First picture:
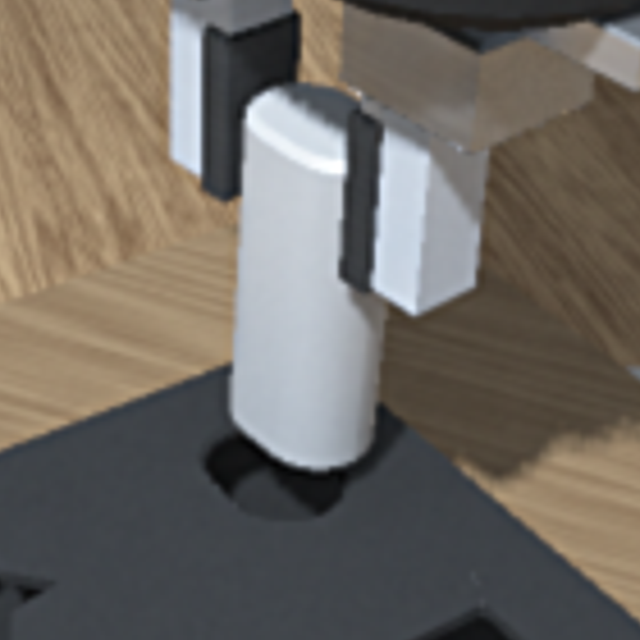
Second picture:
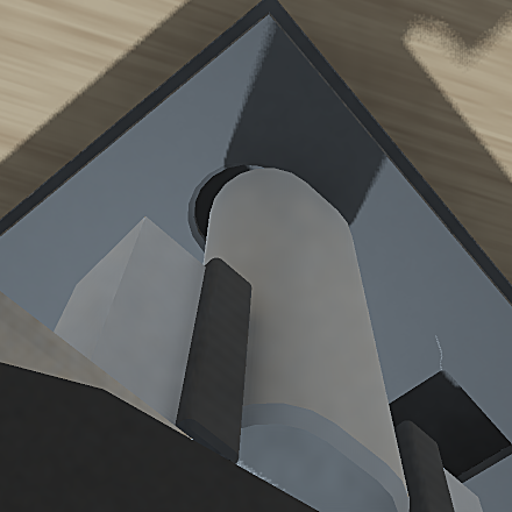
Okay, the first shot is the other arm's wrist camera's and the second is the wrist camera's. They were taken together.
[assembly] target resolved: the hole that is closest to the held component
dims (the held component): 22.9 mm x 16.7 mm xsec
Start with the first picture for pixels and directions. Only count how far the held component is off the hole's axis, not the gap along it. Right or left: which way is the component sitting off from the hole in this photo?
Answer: right
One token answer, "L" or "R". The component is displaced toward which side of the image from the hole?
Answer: R
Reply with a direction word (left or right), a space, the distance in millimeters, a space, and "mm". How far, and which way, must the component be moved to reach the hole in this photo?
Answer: left 4 mm
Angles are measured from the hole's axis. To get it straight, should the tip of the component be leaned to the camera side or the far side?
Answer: Lean it 2.0° to the camera side.
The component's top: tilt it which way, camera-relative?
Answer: Away from the camera.
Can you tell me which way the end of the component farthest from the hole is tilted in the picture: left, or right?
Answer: Right
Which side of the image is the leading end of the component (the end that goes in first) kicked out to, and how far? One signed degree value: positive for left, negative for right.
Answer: 1.5°
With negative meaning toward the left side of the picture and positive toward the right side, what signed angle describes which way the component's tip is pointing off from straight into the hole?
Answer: -1.5°
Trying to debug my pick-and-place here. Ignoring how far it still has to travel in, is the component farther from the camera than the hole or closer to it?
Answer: Farther
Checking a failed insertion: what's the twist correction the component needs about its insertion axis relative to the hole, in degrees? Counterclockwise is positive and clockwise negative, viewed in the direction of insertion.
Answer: -6.0°
